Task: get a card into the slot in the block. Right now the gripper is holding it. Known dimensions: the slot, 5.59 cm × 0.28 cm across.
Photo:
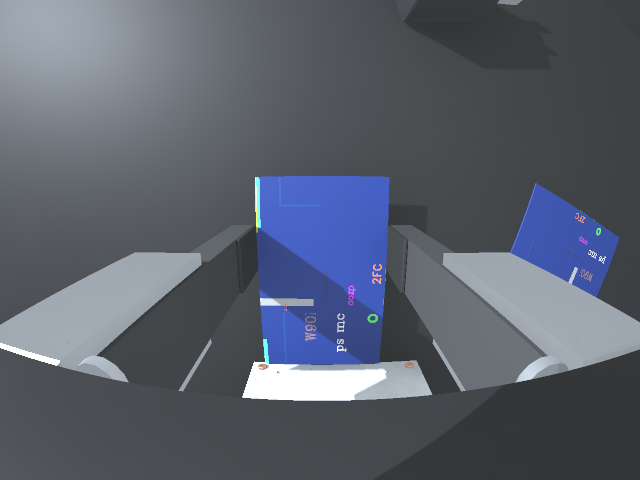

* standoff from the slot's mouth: 9.0 mm
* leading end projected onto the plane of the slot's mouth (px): [322, 379]
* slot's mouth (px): [332, 372]
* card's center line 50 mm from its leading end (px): [322, 263]
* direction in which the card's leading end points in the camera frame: [0.00, 0.98, 0.22]
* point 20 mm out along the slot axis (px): [333, 338]
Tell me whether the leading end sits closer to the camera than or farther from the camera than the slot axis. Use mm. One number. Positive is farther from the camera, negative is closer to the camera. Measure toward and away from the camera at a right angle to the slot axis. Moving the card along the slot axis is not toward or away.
-5.8
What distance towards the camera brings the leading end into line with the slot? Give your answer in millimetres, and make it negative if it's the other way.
-5.8
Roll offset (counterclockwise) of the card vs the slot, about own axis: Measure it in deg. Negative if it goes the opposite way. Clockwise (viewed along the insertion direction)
0
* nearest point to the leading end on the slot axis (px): [332, 358]
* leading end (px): [322, 364]
